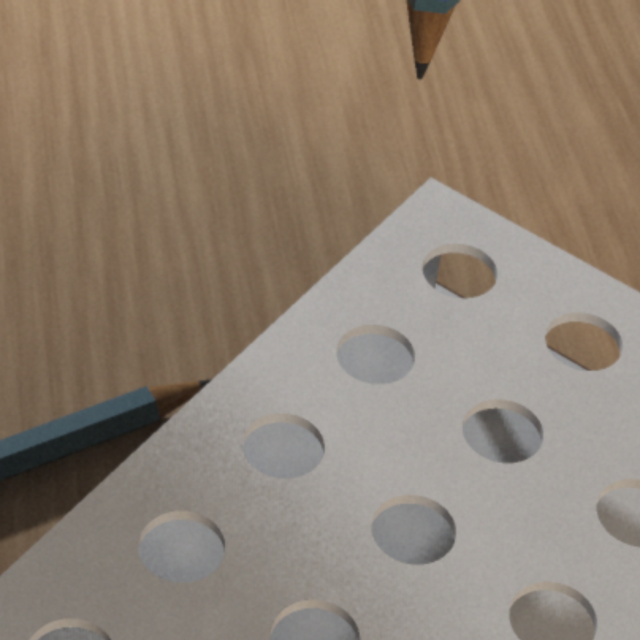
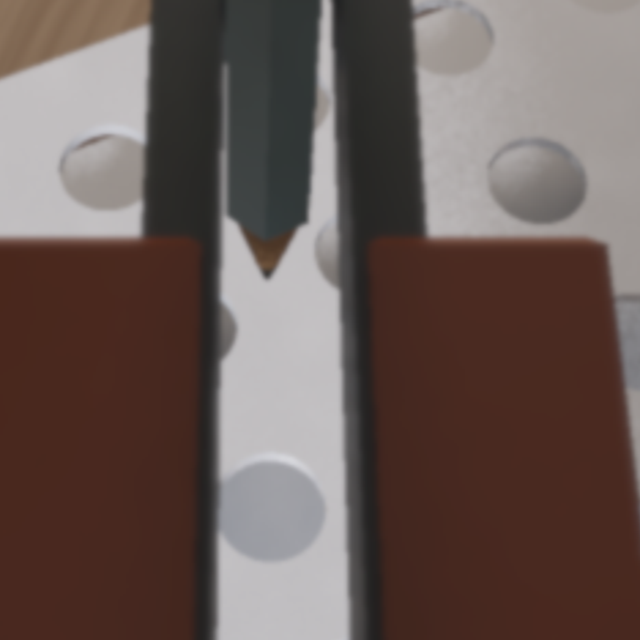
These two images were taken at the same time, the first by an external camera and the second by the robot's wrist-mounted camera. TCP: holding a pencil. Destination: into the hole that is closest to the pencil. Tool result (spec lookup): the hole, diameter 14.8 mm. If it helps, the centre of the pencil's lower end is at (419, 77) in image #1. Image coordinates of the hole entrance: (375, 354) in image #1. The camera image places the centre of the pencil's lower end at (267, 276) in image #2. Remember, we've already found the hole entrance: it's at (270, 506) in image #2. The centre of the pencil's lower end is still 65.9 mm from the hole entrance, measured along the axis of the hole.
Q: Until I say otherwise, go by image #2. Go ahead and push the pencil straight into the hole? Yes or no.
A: Yes. It's lined up and straight, so slide it straight in.

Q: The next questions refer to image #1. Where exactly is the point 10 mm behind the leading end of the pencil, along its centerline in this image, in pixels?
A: (427, 27)

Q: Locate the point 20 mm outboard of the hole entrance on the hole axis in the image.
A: (386, 280)

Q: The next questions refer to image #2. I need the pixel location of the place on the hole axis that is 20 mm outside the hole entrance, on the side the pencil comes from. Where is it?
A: (271, 445)

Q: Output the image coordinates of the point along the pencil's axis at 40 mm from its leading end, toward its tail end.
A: (273, 65)

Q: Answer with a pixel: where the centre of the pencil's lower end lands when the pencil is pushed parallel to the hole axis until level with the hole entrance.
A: (263, 511)

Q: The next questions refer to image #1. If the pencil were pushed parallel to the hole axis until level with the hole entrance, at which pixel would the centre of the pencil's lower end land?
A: (378, 350)

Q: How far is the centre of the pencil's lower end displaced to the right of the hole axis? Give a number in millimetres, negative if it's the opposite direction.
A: 0.4
